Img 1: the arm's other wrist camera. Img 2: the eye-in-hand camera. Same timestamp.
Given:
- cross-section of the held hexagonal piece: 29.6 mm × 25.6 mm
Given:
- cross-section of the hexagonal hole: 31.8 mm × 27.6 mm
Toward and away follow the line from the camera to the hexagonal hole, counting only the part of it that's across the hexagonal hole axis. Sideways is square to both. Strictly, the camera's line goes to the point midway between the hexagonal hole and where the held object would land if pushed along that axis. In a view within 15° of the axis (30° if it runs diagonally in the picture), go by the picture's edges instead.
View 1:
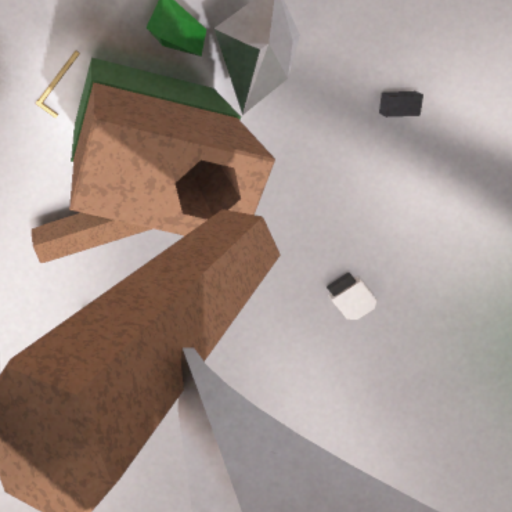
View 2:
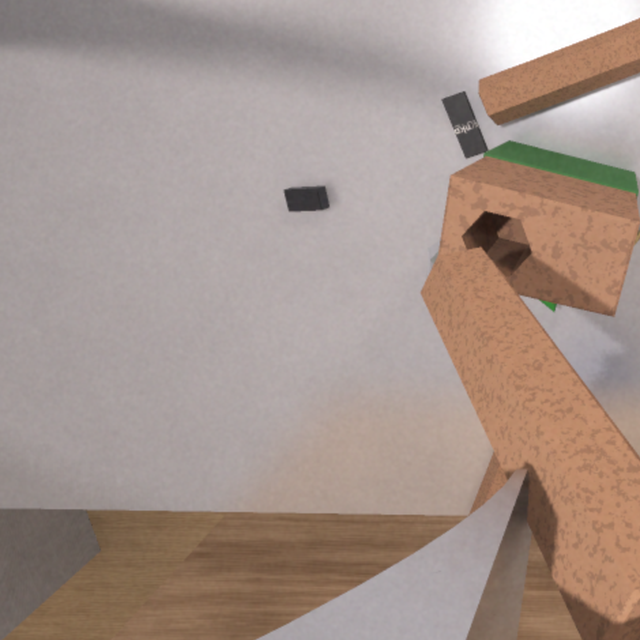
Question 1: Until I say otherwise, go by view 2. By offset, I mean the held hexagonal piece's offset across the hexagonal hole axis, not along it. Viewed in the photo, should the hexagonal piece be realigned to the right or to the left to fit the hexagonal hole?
Right
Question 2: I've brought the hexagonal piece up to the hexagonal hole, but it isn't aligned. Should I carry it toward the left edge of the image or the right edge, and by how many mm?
The right edge, 1.8 mm
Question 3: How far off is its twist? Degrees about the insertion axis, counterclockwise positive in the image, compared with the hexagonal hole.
+14.2
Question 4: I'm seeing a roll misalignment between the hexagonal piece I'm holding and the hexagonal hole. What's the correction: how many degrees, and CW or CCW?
14.2° CW
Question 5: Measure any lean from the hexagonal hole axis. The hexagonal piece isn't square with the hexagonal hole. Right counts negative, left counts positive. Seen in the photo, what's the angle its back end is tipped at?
-30.0°
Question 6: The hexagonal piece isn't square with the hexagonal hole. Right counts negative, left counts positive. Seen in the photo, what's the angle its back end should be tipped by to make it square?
30.0°
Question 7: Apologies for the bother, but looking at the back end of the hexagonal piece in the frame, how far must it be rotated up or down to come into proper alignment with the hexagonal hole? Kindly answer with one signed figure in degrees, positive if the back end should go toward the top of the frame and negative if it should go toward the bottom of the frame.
+10.5°
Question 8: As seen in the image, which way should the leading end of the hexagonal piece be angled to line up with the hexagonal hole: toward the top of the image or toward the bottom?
bottom
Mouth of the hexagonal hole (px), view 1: [208, 191]
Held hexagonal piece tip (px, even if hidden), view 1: [240, 245]
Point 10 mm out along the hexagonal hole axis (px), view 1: [212, 200]
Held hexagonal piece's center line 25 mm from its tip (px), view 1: [220, 265]
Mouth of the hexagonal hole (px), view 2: [497, 244]
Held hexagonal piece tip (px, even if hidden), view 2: [462, 281]
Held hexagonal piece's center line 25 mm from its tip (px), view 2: [484, 318]
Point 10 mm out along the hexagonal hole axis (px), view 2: [492, 251]
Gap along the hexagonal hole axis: 48.9 mm
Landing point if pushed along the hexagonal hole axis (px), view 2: [492, 243]
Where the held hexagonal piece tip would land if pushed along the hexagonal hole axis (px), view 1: [212, 192]
